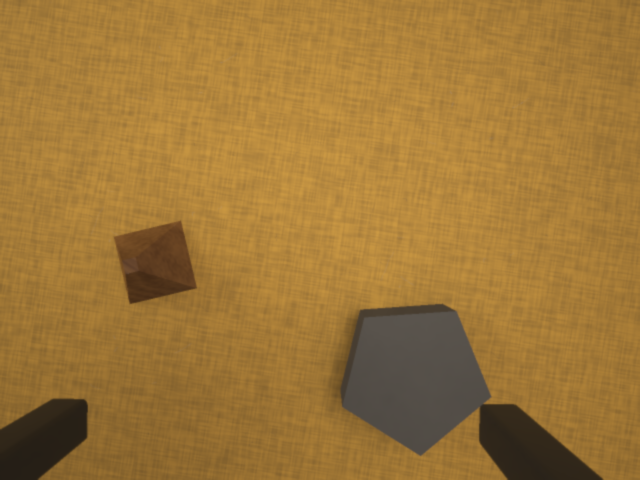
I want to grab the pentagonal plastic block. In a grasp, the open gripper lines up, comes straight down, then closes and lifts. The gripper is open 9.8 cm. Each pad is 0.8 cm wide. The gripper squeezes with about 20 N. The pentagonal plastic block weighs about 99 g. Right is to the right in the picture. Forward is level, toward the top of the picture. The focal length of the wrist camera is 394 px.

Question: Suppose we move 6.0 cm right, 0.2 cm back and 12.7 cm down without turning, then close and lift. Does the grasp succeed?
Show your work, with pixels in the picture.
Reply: Open fingertips: [325, 322] and [497, 324]
Their height above the table: 1.5 cm
Way in: clear.
The fingers overlap it by 1.0 cm from their tips.
Width at the pads: 5.7 cm
Once gripped, the pads press on it about 20° from head-on.
Weight: about 99 g
Center of mass: [409, 370], 2.7 cm horizontally from the middle of where it's gripped
The pads can hold that.
Answer: Yes

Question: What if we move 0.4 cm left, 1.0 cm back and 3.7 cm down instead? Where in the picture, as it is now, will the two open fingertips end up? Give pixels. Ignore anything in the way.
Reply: [142, 399] and [425, 403]

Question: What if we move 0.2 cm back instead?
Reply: [88, 425] and [478, 430]

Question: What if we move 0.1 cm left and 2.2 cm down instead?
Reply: [128, 387] and [448, 391]

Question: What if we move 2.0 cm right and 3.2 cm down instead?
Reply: [206, 375] and [501, 379]
